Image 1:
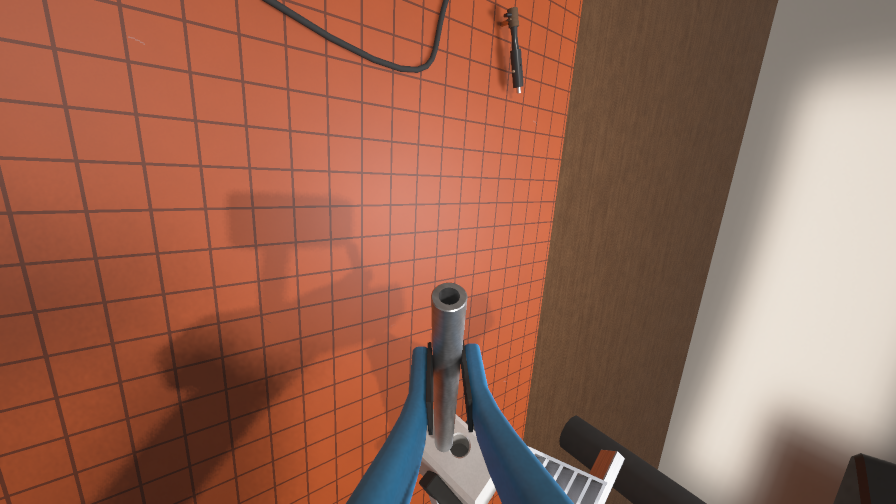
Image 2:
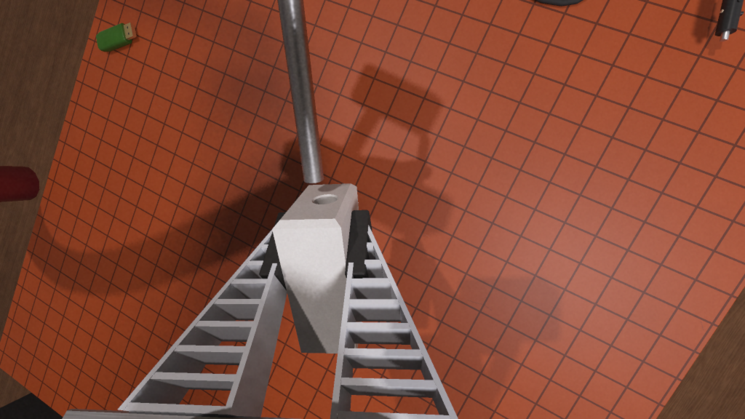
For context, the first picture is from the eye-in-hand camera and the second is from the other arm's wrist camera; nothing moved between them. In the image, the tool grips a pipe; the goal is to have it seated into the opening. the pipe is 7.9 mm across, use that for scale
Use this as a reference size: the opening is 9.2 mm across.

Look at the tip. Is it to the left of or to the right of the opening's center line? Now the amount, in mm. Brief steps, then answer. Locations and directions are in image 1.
Tip at (443, 442), opening at (459, 445)
Gap along the axis ≈ 6.6 mm
Pushed straight in, it lands at (444, 446)
Its miss has a component of 15.1 px left
Scale that way ≈ 2.23 px/mm
Offset = 15.1 / 2.23 = 6.8 mm
Answer: 6.8 mm left
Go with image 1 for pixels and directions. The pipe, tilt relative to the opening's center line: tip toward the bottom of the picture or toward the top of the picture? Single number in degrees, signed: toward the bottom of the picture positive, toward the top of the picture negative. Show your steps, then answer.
Tip at (443, 442)
50 mm back along its center line: (445, 396)
If it were straight, that would be at (438, 396)
The difference has a component of 0.8 px toward the top of the picture
At about 3.08 px/mm, that's 0.8 / 3.08 = 0.3 mm
Its rear end leans asin(0.3 / 50) = 0° that way
Answer: 0
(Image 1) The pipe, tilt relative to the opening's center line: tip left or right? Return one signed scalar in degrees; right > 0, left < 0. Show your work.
Tip at (443, 442)
50 mm back along its center line: (445, 396)
If it were straight, that would be at (438, 396)
The difference has a component of 6.7 px right
At about 3.04 px/mm, that's 6.7 / 3.04 = 2.2 mm
Its rear end leans asin(2.2 / 50) = 3° that way, so its tip points left
Answer: -3
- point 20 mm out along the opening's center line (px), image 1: (459, 430)
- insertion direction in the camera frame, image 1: [0.02, 0.70, 0.72]
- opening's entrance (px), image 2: (325, 199)
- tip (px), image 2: (314, 179)
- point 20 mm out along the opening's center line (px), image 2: (317, 148)
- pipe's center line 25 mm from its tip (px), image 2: (305, 114)
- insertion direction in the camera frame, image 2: [0.07, 0.91, 0.41]
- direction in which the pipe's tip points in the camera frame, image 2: [0.04, 0.90, 0.44]
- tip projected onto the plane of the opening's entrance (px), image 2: (316, 195)
